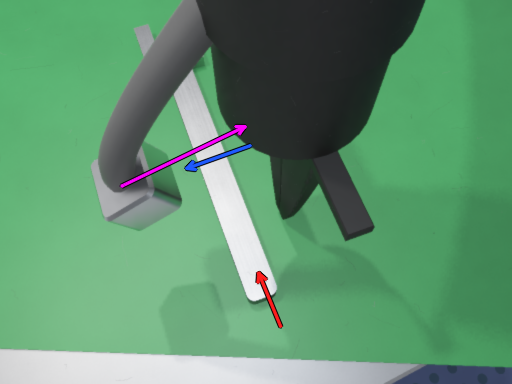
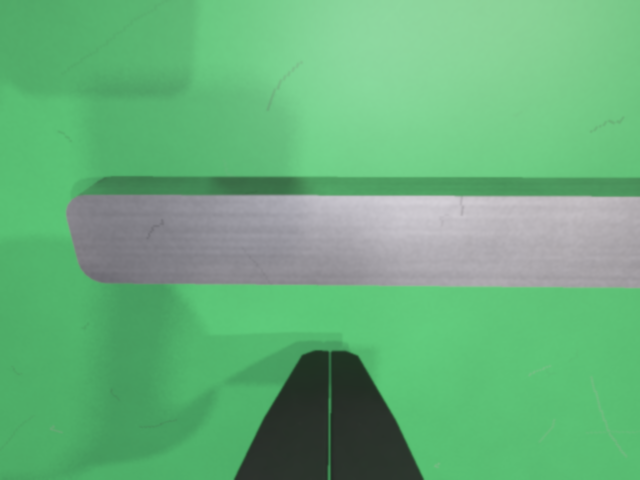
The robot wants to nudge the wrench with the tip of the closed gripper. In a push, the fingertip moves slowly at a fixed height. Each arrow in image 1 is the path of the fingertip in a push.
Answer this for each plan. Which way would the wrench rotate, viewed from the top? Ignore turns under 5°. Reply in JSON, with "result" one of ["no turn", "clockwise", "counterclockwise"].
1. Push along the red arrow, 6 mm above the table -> {"result": "no turn"}
